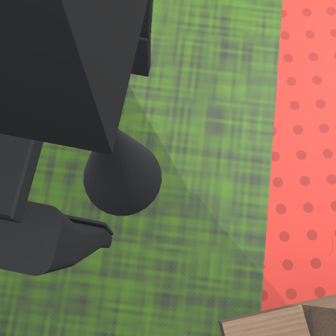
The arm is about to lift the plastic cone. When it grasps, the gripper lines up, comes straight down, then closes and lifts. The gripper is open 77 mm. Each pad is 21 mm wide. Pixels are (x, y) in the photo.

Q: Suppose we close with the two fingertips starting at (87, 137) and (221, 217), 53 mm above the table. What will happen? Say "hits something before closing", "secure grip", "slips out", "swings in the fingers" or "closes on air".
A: secure grip
